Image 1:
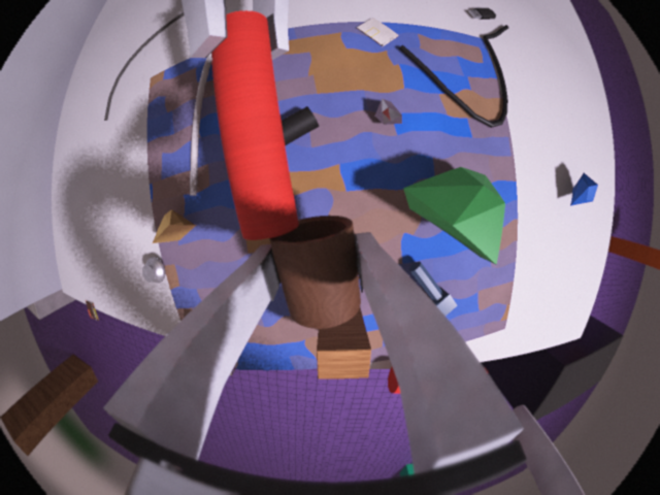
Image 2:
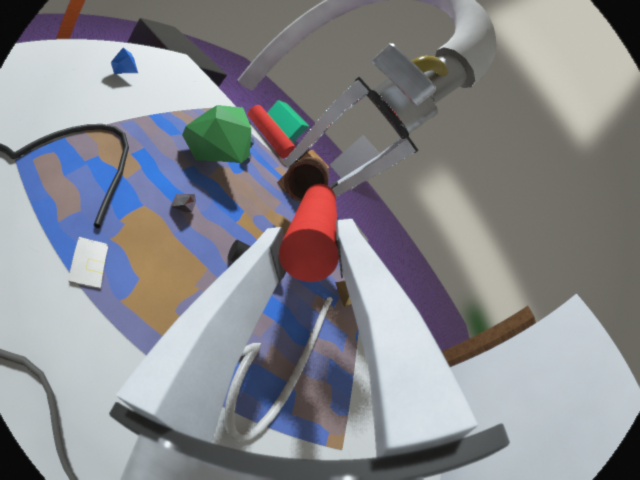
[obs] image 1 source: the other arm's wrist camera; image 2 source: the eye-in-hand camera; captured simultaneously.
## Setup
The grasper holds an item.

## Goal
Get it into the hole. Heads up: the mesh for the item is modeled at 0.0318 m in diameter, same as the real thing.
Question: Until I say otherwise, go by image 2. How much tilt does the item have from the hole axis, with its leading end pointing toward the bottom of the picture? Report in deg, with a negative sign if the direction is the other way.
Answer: 0
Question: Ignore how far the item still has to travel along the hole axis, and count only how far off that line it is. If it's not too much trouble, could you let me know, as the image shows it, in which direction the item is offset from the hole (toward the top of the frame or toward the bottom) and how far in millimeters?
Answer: Toward the bottom of the frame, 16.7 mm
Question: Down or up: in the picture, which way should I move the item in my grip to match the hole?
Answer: up
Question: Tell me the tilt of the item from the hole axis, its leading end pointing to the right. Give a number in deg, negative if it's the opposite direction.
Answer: 0
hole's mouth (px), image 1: x=310, y=227
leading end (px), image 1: x=270, y=229
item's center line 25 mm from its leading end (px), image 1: x=260, y=184
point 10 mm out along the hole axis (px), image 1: x=307, y=209
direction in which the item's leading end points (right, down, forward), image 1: [0.14, 0.91, 0.38]
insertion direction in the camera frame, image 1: [0.14, 0.91, 0.38]
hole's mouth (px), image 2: x=305, y=182
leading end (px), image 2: x=320, y=199
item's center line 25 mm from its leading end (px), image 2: x=318, y=205
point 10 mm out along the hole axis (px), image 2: x=304, y=184
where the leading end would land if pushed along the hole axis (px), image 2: x=320, y=198
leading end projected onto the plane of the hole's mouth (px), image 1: x=271, y=232
